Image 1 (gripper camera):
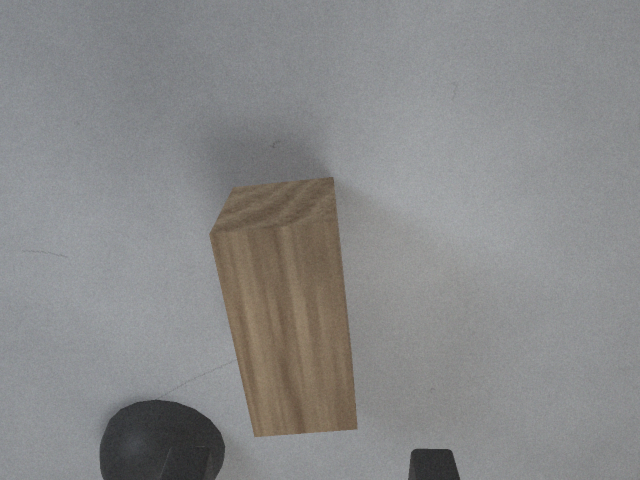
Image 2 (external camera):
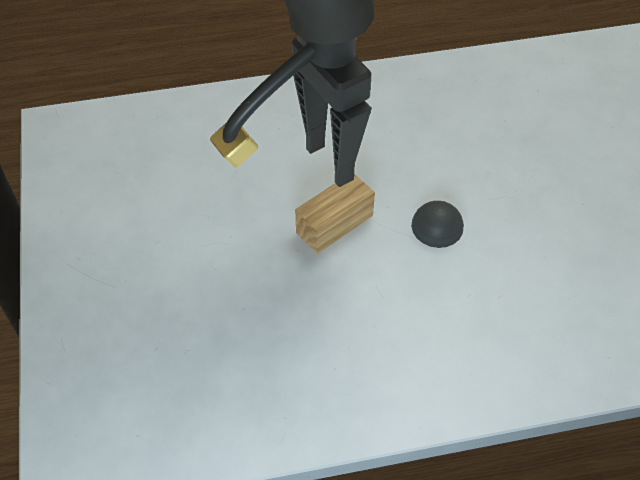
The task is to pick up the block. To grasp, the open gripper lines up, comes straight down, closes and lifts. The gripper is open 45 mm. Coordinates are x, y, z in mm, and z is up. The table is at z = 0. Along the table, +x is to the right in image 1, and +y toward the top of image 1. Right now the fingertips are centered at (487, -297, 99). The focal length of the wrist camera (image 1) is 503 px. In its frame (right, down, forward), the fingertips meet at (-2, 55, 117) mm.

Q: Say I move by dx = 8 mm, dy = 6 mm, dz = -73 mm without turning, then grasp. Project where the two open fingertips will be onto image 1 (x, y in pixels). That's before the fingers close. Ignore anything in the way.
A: (275, 291) and (401, 292)

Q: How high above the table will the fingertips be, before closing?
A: 26 mm

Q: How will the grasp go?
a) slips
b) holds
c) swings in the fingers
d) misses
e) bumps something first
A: e

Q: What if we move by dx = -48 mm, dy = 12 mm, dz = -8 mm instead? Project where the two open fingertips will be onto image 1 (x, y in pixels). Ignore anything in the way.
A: (17, 408) and (205, 410)

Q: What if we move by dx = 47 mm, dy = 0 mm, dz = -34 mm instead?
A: (398, 380) and (552, 381)

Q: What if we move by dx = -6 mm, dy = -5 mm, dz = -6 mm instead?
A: (197, 469) and (379, 471)
